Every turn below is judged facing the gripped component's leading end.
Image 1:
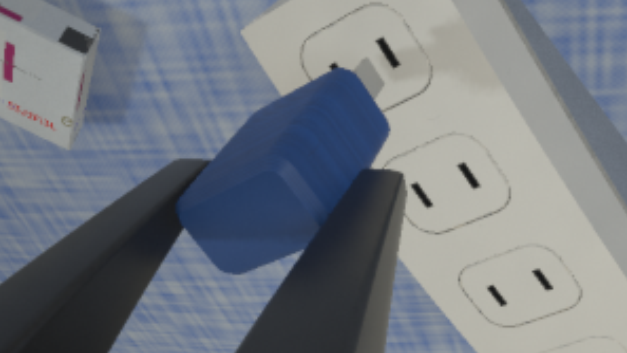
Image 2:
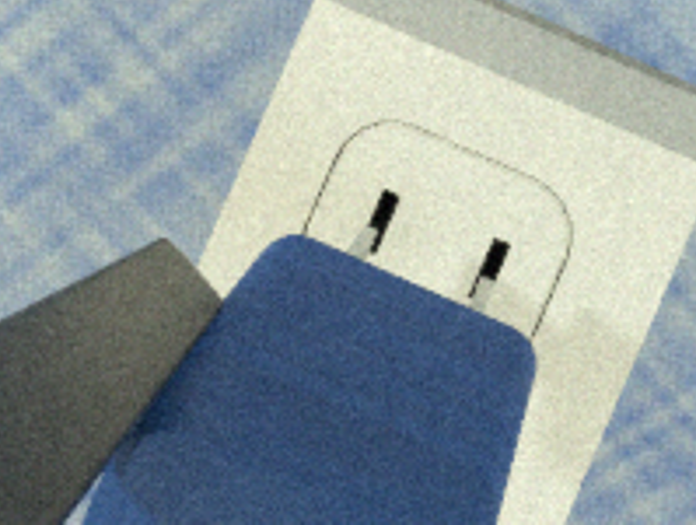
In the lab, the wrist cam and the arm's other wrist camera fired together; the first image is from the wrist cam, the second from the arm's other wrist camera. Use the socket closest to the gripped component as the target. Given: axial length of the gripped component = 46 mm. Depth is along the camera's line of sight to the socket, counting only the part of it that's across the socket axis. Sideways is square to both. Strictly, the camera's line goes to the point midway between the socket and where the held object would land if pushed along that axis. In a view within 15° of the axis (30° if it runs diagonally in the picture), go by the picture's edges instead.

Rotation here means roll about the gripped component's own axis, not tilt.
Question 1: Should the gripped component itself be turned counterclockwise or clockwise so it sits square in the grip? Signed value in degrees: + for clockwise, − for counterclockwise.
-26
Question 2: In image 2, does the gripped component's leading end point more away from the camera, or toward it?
away
